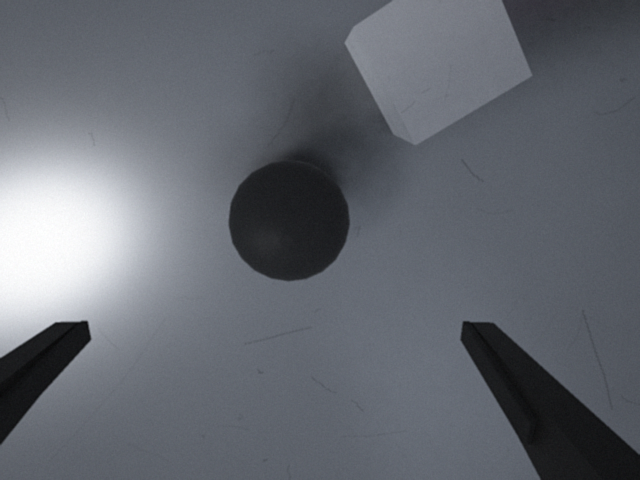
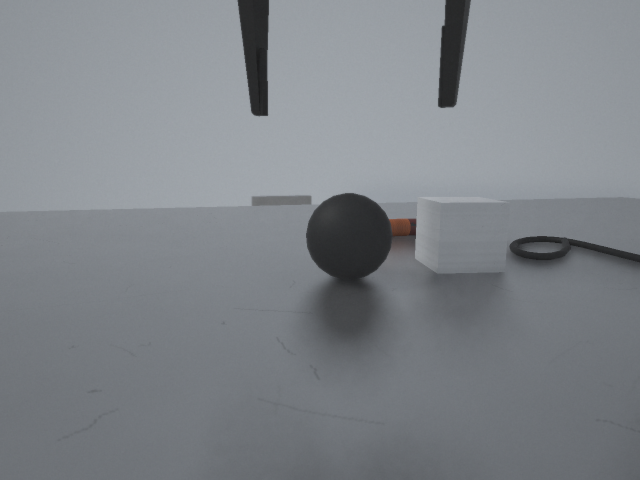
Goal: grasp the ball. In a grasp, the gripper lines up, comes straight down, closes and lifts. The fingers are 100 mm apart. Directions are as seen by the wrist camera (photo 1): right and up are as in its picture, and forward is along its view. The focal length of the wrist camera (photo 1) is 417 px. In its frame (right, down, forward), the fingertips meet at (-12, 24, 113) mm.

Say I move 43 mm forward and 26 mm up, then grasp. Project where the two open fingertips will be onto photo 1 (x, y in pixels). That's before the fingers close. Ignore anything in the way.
(154, 233) and (421, 234)

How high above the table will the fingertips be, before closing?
45 mm

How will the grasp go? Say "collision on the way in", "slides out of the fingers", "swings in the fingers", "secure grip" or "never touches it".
slides out of the fingers

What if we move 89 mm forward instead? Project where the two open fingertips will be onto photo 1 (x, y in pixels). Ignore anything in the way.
(191, 290) and (399, 290)
